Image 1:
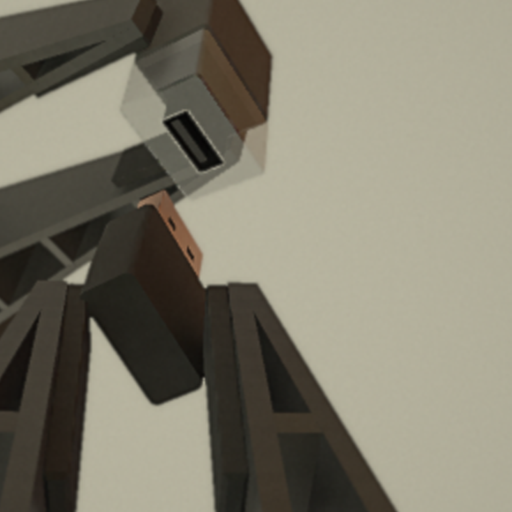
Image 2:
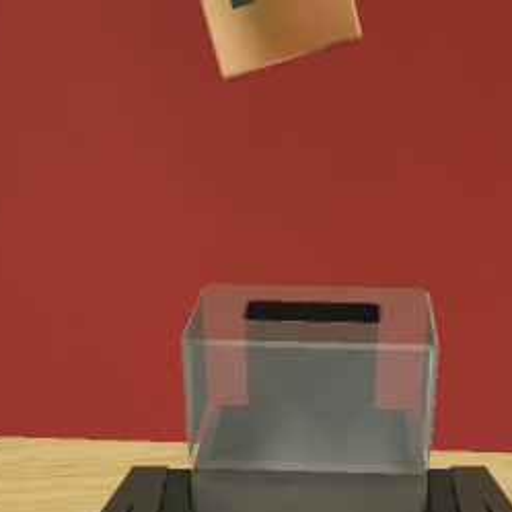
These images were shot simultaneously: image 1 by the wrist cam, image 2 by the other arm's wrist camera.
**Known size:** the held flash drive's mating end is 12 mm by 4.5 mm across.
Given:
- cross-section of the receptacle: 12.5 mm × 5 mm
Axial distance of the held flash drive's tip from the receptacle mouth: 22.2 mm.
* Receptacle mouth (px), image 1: (193, 142)
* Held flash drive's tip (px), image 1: (171, 228)
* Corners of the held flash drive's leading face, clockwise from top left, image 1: (138, 201), (164, 188), (204, 254), (178, 266)
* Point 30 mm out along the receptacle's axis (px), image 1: (171, 274)
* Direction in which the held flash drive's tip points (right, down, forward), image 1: [0.11, -0.46, 0.88]
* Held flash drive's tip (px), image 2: (294, 60)
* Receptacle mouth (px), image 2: (312, 312)
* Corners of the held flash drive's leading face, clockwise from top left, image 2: (222, 79), (363, 36), (364, 41), (230, 82)
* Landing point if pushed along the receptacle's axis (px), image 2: (294, 311)
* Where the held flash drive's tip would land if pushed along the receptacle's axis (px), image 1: (188, 135)

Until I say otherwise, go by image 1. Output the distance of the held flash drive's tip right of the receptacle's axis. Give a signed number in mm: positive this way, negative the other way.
-1.1

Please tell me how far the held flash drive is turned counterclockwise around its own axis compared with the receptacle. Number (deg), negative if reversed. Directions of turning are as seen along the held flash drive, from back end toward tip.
0

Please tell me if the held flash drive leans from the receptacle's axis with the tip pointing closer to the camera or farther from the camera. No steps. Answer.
Farther

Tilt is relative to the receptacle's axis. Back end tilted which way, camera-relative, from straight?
Toward the camera.

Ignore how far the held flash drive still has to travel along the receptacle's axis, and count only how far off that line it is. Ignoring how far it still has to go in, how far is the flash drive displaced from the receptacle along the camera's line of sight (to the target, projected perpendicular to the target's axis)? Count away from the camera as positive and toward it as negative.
-1.3 mm

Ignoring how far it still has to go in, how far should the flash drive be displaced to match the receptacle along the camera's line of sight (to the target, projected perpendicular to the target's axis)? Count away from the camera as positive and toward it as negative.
+1.3 mm

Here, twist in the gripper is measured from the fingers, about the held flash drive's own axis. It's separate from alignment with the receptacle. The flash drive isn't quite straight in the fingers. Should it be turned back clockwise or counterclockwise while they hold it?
It should be turned back clockwise, 31 degrees.

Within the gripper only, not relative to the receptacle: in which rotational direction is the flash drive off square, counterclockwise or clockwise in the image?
Counterclockwise

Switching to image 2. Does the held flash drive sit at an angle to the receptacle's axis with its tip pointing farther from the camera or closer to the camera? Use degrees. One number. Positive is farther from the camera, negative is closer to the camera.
-12

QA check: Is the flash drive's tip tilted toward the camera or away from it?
The tip is tilted 12° toward the camera.
